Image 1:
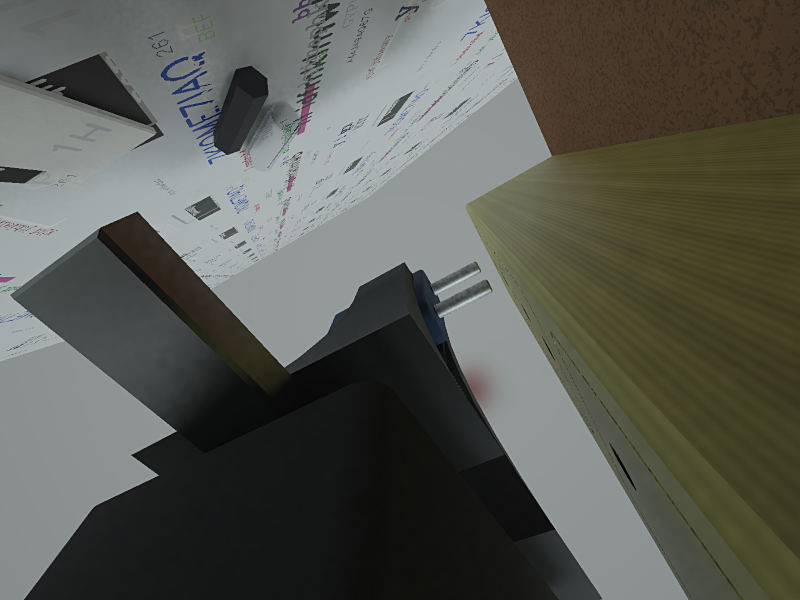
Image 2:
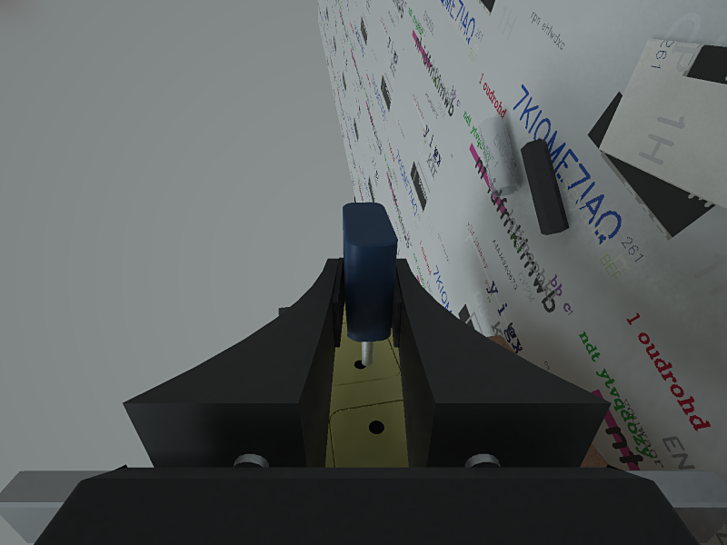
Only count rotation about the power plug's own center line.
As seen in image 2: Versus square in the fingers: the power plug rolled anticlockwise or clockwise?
anticlockwise

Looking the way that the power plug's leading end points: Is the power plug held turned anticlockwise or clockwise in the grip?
anticlockwise

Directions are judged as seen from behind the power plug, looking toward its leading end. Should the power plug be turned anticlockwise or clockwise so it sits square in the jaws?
clockwise

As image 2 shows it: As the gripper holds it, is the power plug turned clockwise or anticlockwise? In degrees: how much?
anticlockwise, 6°
